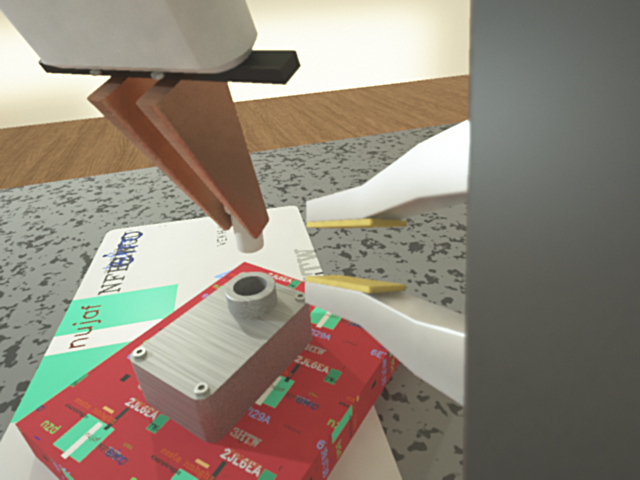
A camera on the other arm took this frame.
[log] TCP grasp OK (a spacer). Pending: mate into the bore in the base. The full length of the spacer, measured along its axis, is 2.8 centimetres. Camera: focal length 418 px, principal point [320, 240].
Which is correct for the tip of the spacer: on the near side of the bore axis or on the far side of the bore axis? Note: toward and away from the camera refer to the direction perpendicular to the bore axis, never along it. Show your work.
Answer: Tip at [250, 244], bore at [250, 285]
Gap along the axis ≈ 24.4 mm
Pushed straight in, it lands at [255, 280]
Its miss has a component of 3.7 px to the far side
Scale that way ≈ 0.97 px/mm
Offset = 3.7 / 0.97 = 3.8 mm
=> Far side
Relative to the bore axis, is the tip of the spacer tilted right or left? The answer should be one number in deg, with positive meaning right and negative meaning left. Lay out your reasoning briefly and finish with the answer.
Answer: Tip at [250, 244]
10 mm back along its center line: [248, 230]
If it were straight, that would be at [247, 229]
The difference has a component of 0.2 px right
At about 1.86 px/mm, that's 0.2 / 1.86 = 0.1 mm
Its rear end leans asin(0.1 / 10) = 1° that way, so its tip points left
=> -1
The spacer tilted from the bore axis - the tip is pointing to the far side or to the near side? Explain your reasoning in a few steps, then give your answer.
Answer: Tip at [250, 244]
10 mm back along its center line: [248, 230]
If it were straight, that would be at [247, 229]
The difference has a component of 1.0 px to the near side
At about 0.84 px/mm, that's 1.0 / 0.84 = 1.2 mm
Its rear end leans asin(1.2 / 10) = 7° that way, so its tip points to the far side
=> Far side
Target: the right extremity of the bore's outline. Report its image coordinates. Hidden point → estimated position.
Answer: [267, 282]
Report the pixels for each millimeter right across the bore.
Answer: 1.8
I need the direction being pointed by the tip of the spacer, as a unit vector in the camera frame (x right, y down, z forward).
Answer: [0.01, 0.81, 0.59]
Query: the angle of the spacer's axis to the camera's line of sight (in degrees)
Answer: 54°
